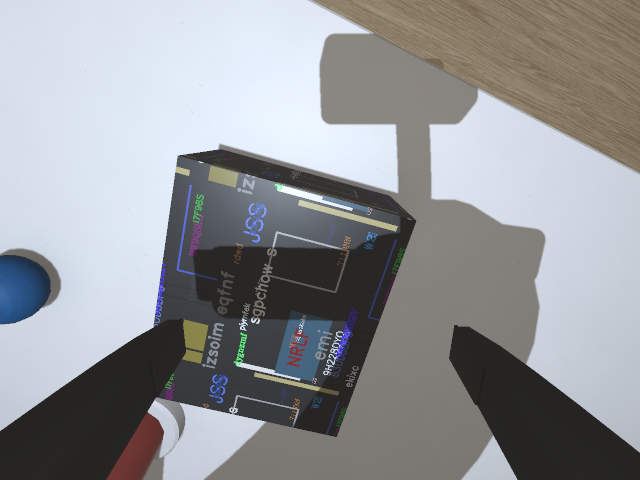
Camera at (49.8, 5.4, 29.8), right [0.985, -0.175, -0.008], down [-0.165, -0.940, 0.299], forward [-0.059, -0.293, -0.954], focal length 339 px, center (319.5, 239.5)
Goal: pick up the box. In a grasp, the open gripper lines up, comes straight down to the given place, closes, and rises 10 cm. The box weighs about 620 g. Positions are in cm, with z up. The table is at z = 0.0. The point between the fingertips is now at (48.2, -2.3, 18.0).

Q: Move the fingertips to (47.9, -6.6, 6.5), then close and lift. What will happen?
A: A finger hits the box on the way in.
